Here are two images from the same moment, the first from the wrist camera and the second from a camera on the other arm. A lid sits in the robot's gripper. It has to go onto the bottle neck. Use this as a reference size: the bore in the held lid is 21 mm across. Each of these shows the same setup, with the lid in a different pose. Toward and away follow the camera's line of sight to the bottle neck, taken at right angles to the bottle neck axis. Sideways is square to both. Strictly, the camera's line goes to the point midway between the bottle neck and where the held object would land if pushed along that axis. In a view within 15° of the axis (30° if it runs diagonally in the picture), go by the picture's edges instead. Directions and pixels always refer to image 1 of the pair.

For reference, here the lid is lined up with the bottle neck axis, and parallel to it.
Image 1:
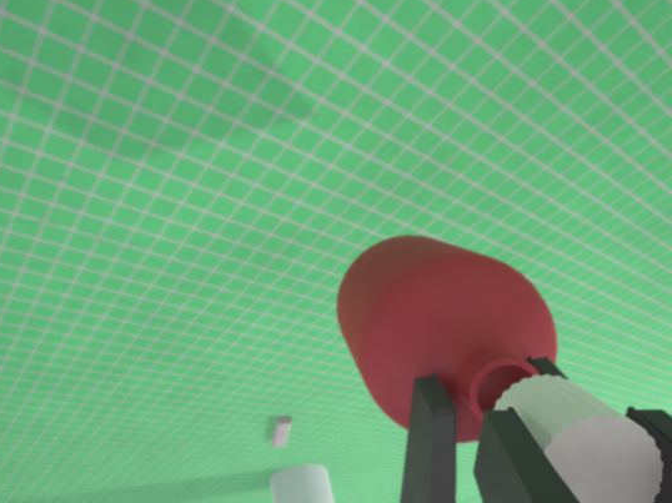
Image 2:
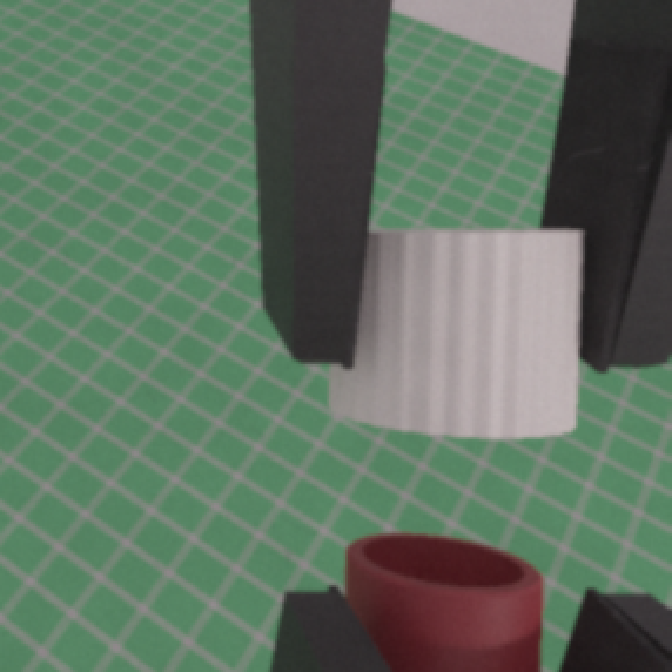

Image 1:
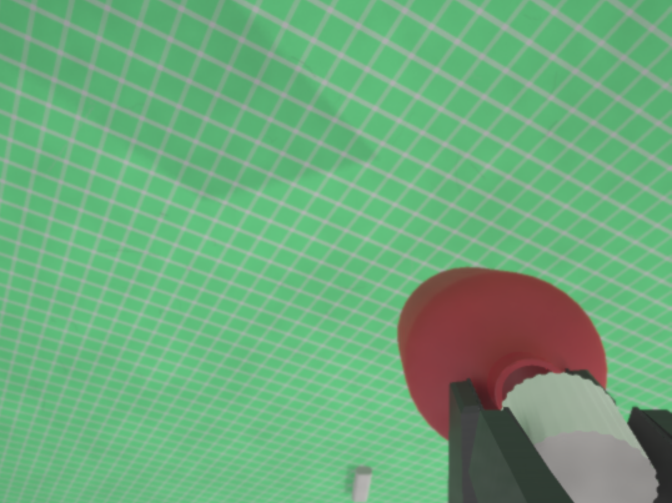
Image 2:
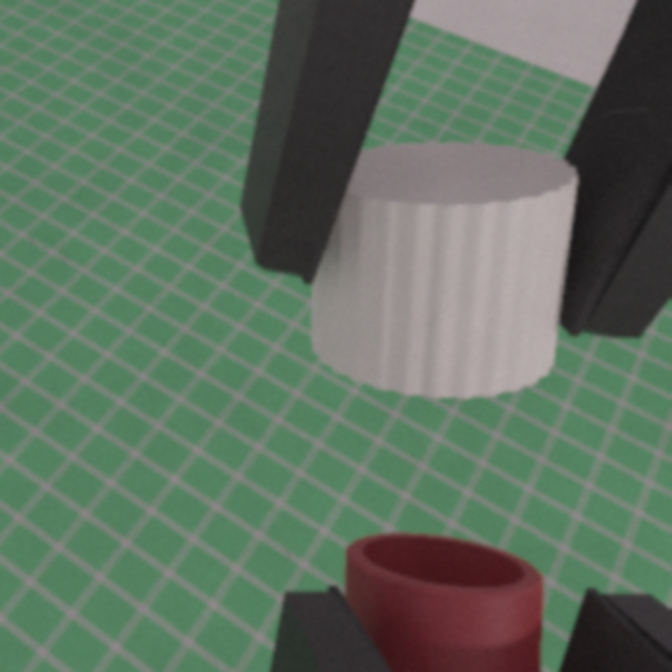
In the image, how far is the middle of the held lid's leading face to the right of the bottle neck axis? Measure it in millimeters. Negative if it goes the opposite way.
-2
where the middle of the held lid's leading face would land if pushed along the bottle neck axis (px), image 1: (526, 390)
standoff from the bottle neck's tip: 25 mm

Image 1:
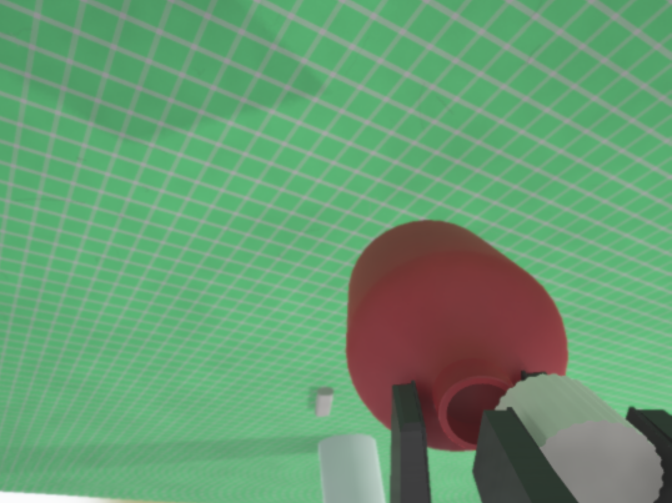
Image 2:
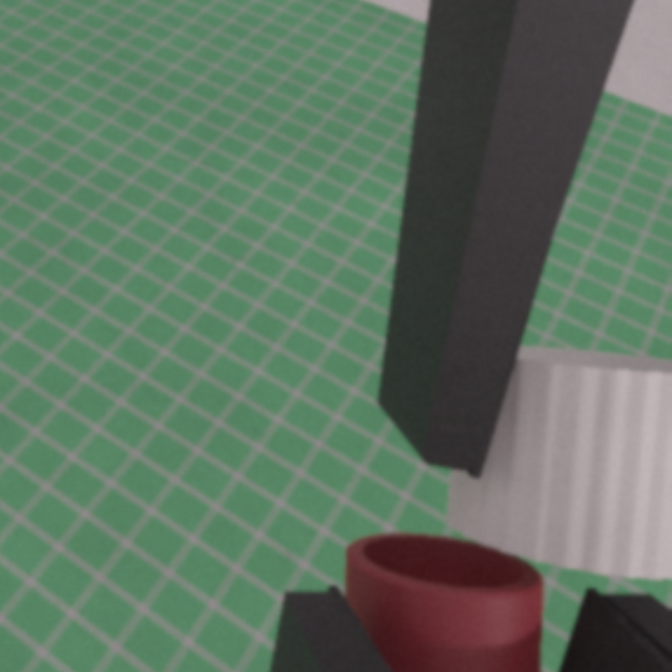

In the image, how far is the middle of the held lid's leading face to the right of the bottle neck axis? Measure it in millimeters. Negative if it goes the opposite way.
12
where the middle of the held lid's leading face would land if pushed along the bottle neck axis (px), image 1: (543, 416)
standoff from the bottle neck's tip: 3 mm

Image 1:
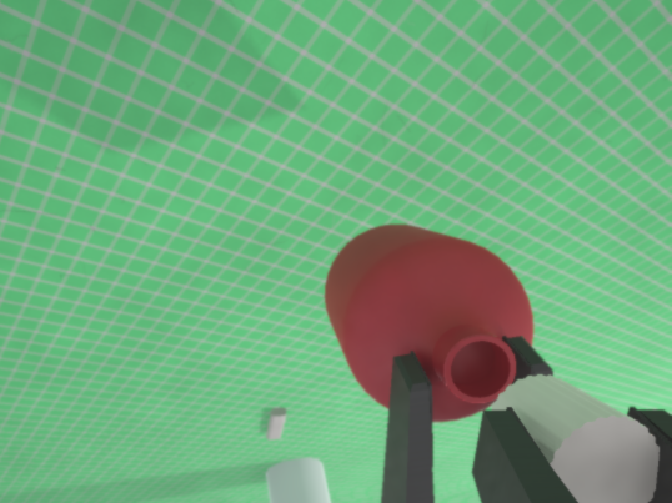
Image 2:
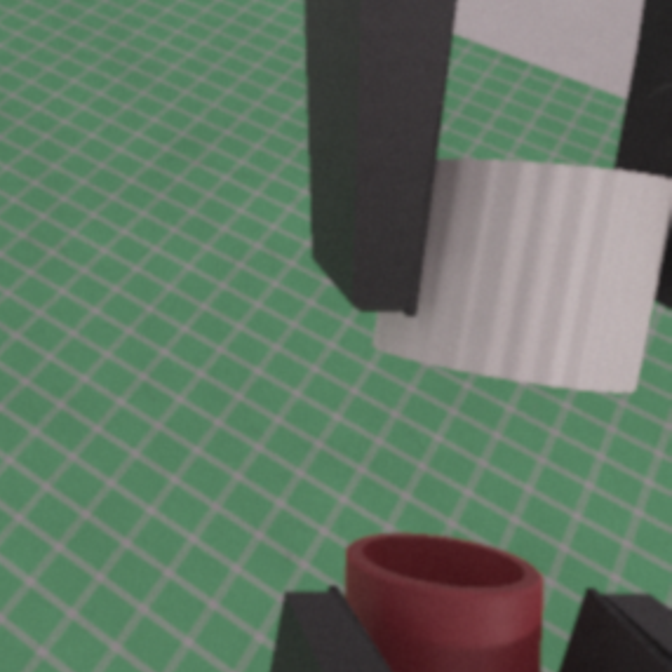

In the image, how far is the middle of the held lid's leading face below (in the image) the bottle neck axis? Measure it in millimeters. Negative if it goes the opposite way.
1
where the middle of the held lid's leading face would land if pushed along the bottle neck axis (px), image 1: (491, 385)
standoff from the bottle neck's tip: 24 mm

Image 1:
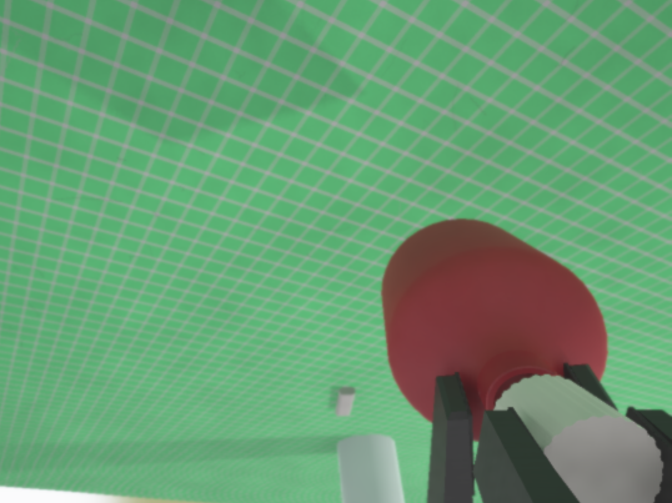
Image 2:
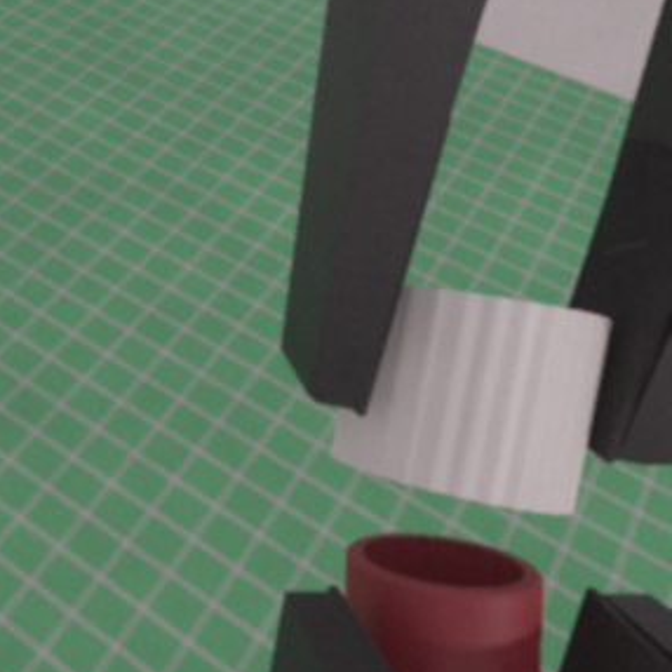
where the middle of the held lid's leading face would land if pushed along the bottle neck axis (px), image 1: (529, 404)
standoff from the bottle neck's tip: 9 mm

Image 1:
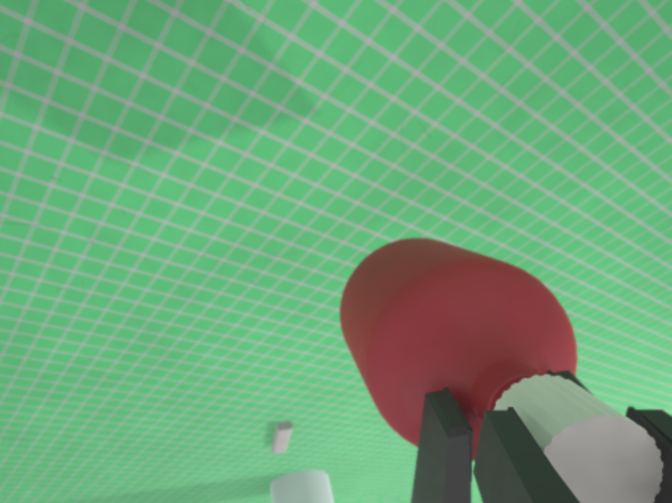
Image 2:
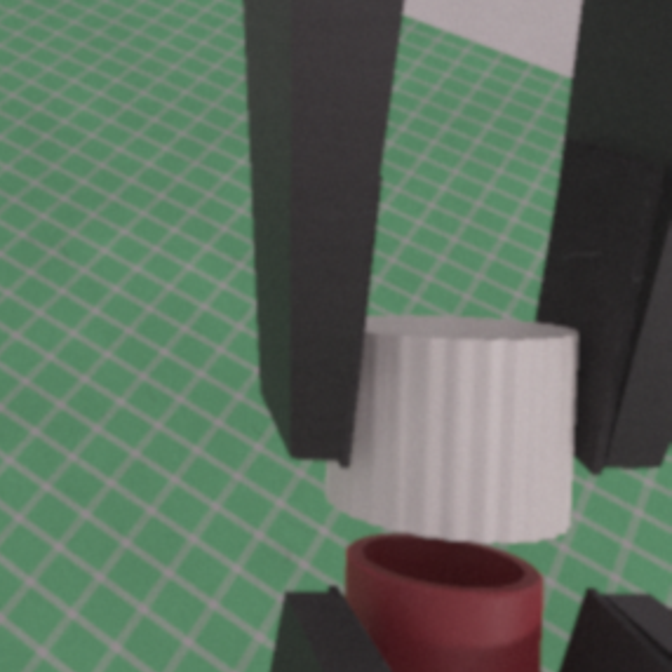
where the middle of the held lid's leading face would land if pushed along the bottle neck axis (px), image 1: (528, 412)
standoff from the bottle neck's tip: 6 mm
